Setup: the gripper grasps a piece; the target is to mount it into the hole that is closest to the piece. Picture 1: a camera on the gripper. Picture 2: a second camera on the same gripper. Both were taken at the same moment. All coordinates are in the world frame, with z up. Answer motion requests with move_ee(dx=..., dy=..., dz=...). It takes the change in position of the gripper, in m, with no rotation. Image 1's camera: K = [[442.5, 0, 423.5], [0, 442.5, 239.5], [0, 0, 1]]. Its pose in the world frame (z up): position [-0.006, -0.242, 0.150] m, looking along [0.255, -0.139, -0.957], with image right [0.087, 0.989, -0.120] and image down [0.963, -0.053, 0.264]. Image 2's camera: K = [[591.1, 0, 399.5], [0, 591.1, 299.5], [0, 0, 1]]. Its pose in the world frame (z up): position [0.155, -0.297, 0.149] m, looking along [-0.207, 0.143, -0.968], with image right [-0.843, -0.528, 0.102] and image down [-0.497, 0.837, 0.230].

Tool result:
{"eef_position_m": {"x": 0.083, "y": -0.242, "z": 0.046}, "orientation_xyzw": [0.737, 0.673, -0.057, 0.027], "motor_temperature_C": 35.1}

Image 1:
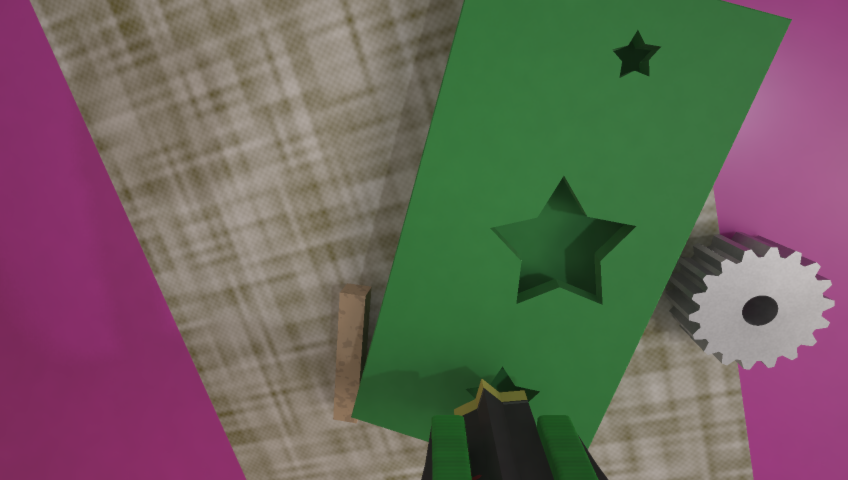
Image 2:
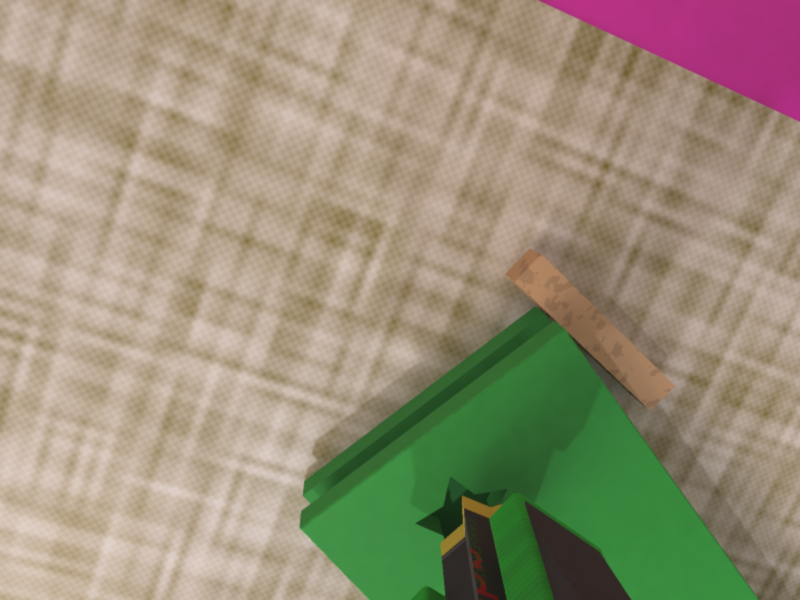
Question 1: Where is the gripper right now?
{"x": 0.083, "y": -0.242, "z": 0.046}

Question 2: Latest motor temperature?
35.1 C
